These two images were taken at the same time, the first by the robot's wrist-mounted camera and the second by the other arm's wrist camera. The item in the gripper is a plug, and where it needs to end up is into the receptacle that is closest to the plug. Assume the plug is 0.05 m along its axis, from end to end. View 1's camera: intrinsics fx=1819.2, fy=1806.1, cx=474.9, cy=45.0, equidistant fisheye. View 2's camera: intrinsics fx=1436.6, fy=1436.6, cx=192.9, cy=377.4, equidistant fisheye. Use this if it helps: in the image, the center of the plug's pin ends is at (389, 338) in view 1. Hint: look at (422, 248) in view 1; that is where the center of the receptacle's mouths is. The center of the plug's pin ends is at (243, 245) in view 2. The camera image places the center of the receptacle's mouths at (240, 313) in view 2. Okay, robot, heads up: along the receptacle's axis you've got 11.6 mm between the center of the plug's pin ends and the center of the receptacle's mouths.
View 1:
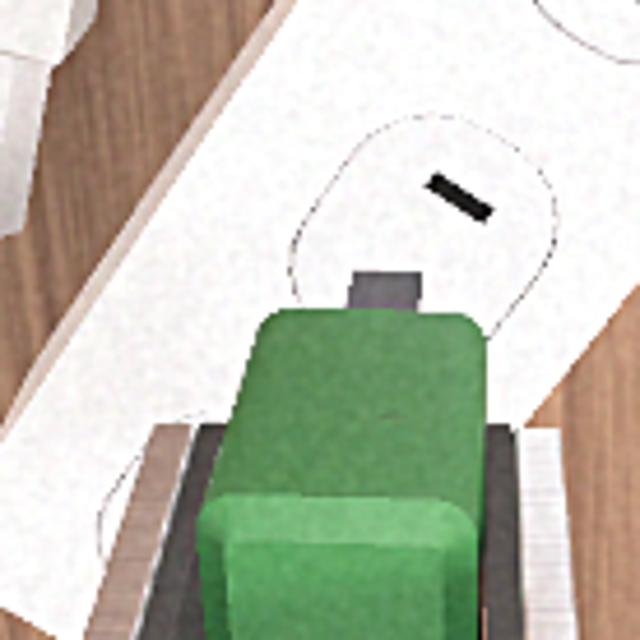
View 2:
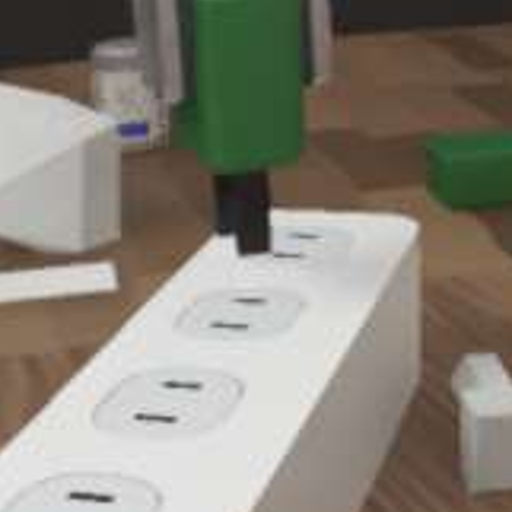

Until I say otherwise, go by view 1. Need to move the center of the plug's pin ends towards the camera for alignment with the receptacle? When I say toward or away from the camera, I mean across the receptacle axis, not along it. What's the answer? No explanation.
yes
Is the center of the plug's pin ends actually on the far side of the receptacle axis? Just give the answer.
yes
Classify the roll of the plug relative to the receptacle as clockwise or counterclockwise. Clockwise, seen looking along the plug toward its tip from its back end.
counterclockwise
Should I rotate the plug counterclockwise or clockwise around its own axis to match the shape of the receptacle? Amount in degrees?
clockwise, 34.4 deg
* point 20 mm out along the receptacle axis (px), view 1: (413, 338)
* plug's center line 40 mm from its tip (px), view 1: (350, 583)
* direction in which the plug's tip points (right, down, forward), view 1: [0.03, -0.30, 0.95]
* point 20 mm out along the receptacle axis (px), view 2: (234, 209)
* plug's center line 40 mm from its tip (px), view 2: (233, 30)
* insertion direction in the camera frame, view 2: [0.07, 0.91, 0.40]
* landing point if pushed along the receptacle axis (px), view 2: (247, 303)
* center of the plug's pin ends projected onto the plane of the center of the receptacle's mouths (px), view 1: (395, 286)
